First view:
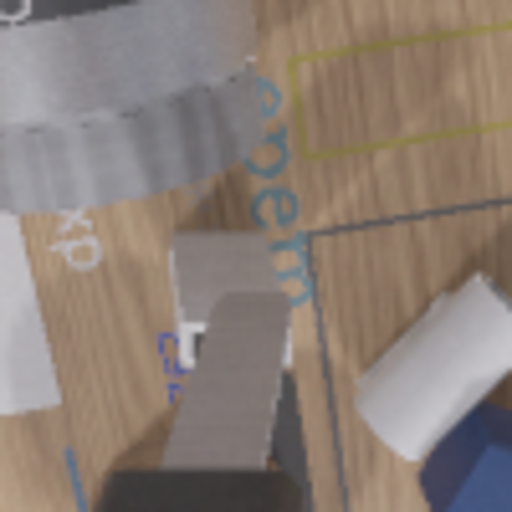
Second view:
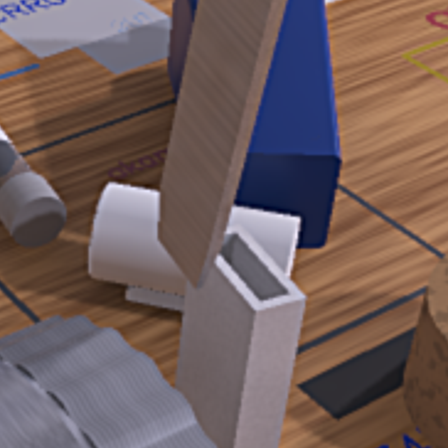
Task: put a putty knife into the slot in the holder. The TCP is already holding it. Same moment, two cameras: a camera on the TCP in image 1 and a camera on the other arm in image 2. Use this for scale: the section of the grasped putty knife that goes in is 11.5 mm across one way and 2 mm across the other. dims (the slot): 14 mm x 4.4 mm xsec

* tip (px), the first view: (256, 295)
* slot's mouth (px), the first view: (237, 345)
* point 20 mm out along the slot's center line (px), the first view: (249, 402)
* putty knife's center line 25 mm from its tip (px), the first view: (240, 359)
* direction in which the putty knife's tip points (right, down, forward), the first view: [0.19, -0.45, 0.87]
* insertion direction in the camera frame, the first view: [0.00, -0.47, 0.88]
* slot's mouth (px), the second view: (247, 265)
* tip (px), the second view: (179, 263)
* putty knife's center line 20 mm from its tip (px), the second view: (206, 148)
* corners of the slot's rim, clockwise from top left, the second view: (206, 239), (236, 232), (290, 293), (260, 301)
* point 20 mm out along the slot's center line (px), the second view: (267, 133)
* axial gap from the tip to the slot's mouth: 1 mm
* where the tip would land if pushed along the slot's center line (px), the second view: (178, 269)
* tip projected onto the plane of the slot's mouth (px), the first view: (256, 292)
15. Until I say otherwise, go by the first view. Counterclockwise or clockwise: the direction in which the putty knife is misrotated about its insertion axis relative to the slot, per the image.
counterclockwise
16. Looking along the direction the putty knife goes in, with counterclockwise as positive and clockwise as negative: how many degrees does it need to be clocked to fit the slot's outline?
-5°
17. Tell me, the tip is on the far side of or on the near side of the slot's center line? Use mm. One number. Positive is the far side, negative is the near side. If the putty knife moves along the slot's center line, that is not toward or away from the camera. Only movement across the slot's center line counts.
-8
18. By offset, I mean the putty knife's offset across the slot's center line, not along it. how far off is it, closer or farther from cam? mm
closer, 8 mm
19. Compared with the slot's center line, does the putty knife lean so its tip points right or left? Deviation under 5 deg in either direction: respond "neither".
right
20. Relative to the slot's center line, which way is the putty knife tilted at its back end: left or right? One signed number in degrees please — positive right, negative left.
-10
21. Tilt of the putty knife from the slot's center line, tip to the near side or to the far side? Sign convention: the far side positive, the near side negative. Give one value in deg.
+4
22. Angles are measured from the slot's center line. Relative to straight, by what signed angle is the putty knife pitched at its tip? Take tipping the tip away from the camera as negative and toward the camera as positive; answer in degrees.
-4°
